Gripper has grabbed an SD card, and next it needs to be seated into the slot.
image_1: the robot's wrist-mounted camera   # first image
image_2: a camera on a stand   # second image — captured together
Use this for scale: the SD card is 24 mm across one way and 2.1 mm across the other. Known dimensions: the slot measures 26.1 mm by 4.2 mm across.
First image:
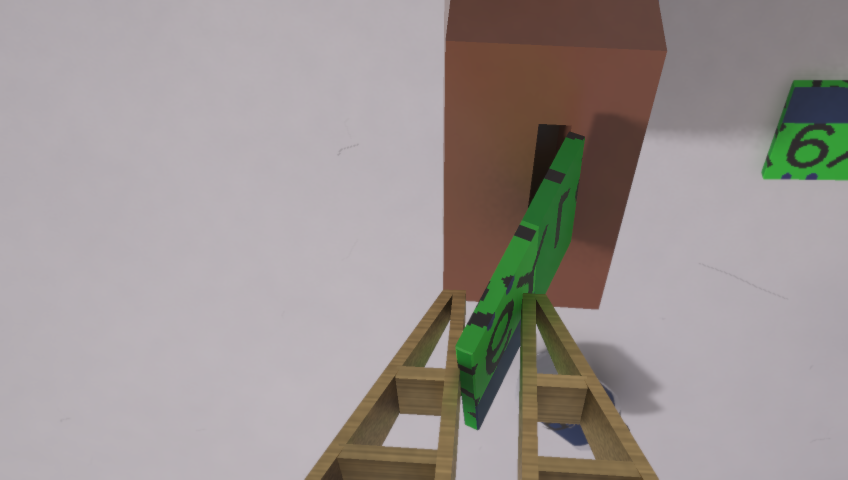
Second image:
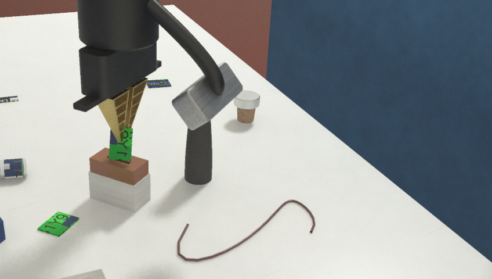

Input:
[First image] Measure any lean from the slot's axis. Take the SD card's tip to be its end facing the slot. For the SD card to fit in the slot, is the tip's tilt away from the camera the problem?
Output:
No
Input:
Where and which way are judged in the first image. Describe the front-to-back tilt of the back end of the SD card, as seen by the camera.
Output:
Leaning away from the camera
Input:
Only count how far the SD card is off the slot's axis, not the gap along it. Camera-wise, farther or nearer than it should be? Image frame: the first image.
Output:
Nearer
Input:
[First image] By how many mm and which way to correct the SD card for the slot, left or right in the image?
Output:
4 mm left
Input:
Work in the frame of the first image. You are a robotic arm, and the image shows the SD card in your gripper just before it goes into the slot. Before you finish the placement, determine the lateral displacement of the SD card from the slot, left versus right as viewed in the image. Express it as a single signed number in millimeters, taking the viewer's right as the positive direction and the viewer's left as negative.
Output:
+4 mm
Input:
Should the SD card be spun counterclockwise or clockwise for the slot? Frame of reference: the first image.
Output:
Clockwise
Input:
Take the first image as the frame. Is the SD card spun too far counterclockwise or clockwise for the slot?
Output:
Counterclockwise
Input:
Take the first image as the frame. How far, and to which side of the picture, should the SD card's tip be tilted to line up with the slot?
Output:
23° to the left
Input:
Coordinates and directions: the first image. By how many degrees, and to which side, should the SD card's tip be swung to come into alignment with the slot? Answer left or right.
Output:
23 degrees, left
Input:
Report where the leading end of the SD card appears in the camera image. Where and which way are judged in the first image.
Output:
(570, 190)
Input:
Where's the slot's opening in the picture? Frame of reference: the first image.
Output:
(544, 195)
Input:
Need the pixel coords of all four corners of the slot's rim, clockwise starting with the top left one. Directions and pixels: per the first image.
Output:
(538, 123), (571, 125), (549, 255), (522, 253)
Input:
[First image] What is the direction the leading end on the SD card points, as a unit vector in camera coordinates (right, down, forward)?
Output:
[0.45, -0.77, 0.44]
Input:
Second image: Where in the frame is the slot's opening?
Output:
(118, 159)
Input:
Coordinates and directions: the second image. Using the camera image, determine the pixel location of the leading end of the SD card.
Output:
(119, 160)
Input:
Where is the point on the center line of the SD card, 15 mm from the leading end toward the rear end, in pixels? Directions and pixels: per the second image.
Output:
(120, 144)
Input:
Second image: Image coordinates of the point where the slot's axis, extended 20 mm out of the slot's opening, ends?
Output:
(117, 141)
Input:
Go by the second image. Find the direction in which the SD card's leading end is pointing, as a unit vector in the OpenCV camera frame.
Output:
[-0.07, 1.00, 0.05]
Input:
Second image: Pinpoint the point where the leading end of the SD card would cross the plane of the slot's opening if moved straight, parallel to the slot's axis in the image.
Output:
(119, 162)
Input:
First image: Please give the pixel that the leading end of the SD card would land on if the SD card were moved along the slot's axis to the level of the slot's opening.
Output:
(570, 178)
